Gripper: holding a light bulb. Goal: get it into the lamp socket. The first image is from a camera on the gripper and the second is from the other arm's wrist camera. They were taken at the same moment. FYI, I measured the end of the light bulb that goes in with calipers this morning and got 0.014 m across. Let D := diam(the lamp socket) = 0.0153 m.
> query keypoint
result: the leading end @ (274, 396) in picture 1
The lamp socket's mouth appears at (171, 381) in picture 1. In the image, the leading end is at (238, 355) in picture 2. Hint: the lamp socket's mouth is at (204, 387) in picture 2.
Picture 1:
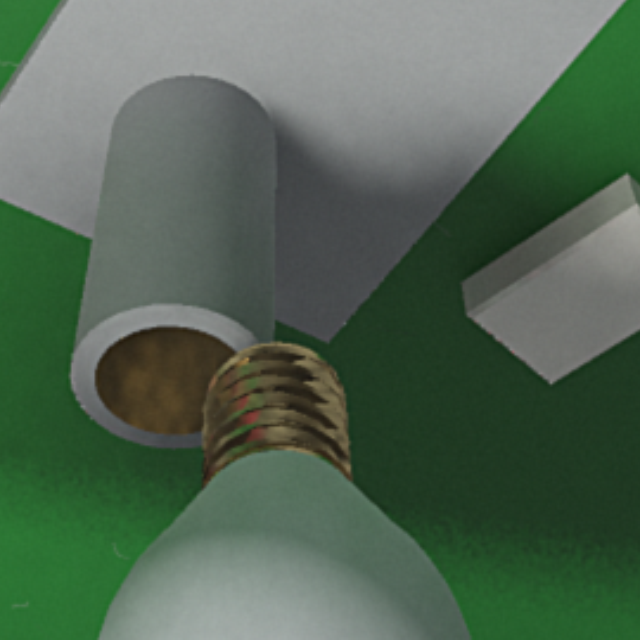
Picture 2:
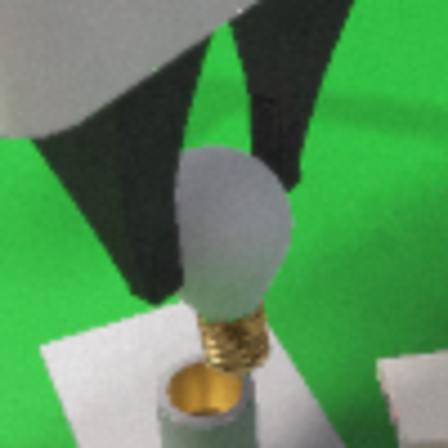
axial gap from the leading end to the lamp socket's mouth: 1.1 mm
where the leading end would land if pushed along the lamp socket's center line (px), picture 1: (274, 387)

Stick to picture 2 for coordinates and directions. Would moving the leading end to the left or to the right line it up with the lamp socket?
left

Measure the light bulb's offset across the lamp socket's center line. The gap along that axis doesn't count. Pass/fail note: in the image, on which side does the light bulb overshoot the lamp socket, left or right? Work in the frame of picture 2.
Right

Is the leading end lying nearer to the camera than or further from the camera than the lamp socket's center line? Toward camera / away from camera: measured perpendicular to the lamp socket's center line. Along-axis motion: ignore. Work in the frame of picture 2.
further

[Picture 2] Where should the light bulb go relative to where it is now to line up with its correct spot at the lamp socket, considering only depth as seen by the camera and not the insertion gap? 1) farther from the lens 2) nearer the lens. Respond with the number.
2
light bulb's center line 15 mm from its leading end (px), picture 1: (278, 523)

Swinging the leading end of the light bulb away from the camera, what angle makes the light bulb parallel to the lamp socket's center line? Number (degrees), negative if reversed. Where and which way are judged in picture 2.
7
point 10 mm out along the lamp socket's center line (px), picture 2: (201, 351)

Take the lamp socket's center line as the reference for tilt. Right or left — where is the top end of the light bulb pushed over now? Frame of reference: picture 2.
It is pushed over to the left.

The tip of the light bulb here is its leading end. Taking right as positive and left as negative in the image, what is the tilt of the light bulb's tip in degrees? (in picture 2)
5°
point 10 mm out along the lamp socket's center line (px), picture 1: (163, 472)
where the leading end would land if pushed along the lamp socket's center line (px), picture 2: (238, 359)

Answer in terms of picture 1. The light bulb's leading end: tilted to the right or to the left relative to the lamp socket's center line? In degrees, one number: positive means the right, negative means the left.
-1

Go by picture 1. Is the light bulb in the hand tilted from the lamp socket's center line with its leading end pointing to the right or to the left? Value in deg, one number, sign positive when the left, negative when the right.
1
